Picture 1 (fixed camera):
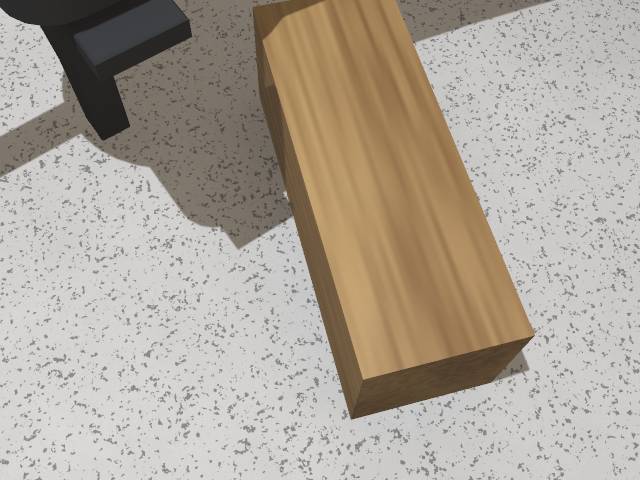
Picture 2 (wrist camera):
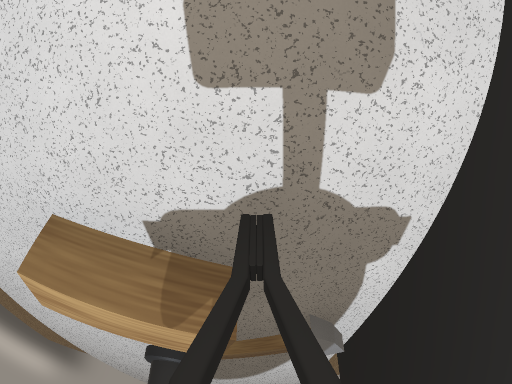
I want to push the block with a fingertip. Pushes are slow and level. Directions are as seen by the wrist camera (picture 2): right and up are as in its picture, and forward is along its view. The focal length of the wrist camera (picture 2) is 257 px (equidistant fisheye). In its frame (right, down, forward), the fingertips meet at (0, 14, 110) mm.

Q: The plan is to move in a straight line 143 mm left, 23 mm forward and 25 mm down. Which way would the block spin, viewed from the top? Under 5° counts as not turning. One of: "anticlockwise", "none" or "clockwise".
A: anticlockwise
